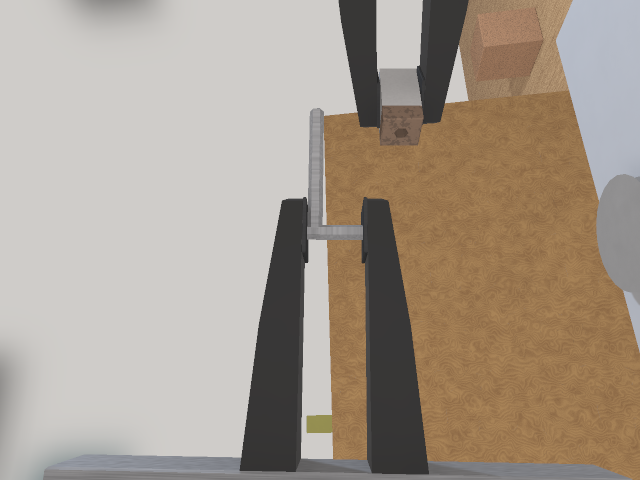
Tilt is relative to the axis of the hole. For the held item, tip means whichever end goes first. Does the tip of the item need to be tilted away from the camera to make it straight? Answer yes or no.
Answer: yes
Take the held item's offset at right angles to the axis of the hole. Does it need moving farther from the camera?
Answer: Yes.
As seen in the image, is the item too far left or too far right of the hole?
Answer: Too far left
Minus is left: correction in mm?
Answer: 24.6 mm
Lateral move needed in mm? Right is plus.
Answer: 24.6 mm
